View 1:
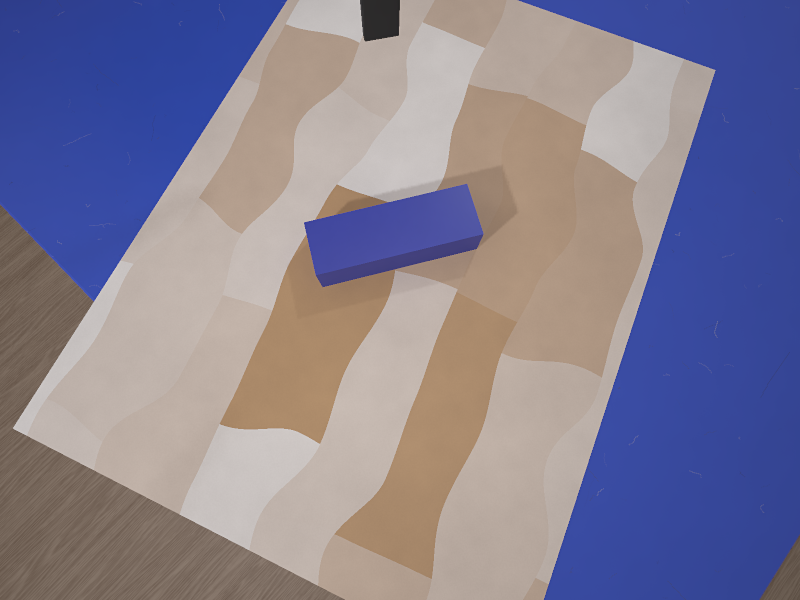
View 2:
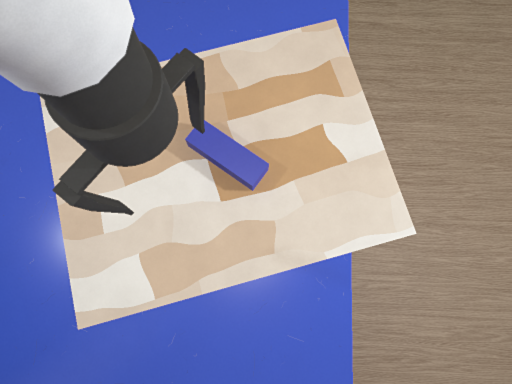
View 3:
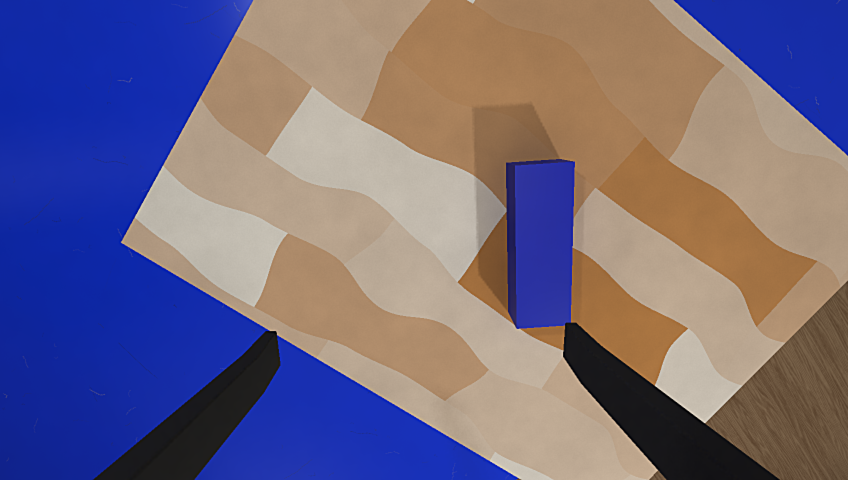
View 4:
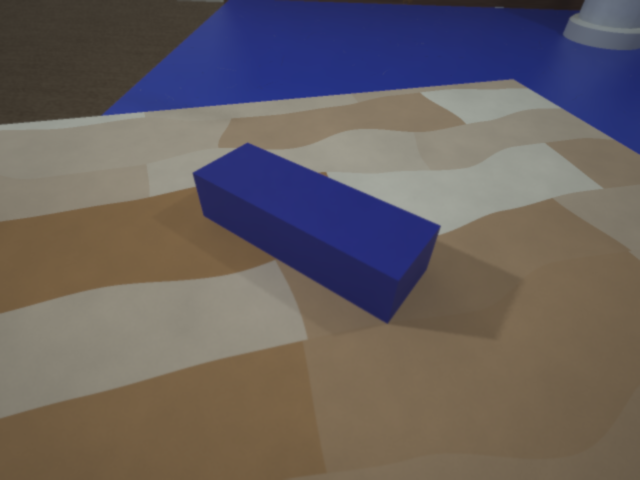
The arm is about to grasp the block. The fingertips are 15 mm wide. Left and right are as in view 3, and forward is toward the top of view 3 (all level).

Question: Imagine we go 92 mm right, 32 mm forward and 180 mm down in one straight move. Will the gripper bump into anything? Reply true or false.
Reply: true
